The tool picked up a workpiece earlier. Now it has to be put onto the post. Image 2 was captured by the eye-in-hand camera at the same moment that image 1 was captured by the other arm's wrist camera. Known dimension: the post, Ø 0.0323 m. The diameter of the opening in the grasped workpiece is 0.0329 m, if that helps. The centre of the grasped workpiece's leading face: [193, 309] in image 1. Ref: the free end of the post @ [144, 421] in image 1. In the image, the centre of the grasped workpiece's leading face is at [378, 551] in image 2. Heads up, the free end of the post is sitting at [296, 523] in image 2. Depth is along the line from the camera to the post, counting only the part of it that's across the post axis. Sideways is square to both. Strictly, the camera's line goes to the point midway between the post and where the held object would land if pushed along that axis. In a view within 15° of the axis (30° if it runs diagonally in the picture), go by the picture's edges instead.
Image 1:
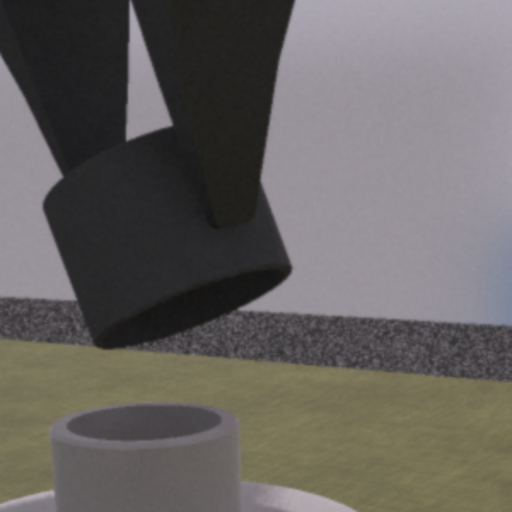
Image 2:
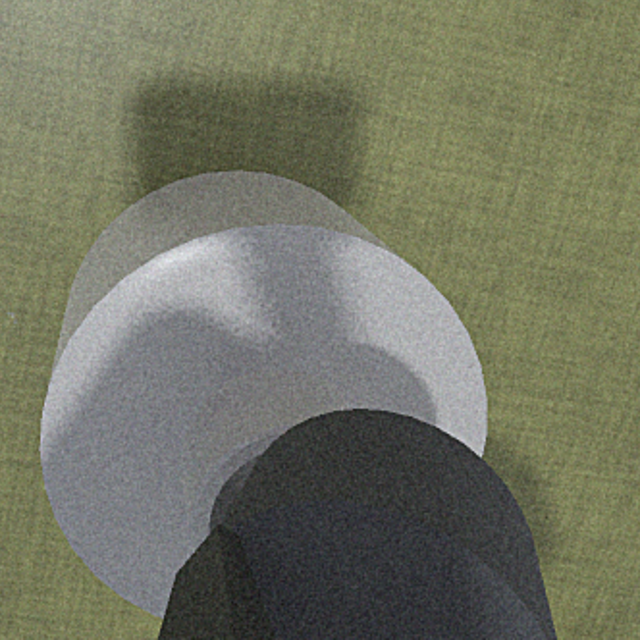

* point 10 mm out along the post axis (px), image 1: [141, 362]
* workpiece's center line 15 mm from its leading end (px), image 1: [162, 225]
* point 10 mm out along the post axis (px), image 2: [313, 573]
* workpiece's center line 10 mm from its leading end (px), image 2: [371, 600]
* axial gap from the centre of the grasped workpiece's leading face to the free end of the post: 18 mm
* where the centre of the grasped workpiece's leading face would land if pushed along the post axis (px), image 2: [337, 466]
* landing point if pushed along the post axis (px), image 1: [197, 411]

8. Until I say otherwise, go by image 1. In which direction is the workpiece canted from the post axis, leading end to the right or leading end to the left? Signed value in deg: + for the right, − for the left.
18

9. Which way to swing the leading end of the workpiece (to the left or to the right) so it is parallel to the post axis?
left

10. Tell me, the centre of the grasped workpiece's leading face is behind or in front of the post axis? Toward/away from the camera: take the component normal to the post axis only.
behind

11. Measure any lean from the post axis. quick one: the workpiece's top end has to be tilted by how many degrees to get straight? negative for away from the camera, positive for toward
+19°

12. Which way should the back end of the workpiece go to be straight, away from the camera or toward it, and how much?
Toward the camera, 19 degrees.
